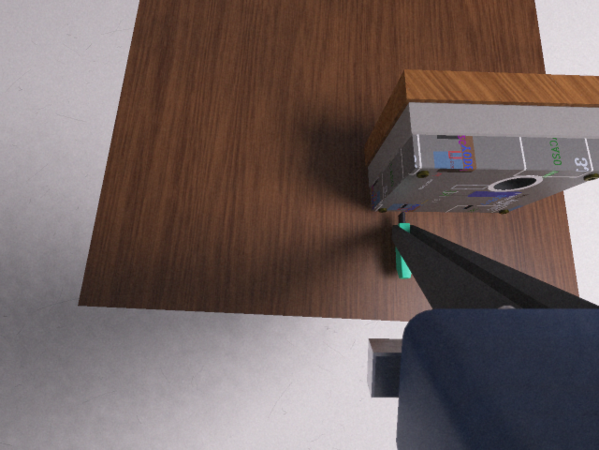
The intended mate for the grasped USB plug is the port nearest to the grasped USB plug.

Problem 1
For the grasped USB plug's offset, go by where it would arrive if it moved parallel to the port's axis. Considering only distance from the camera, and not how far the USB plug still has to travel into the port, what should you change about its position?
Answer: Move it closer to the camera
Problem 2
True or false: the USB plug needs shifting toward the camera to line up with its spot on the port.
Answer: True
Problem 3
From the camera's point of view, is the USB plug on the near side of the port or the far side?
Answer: The far side.
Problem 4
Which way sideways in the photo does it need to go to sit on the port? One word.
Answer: right
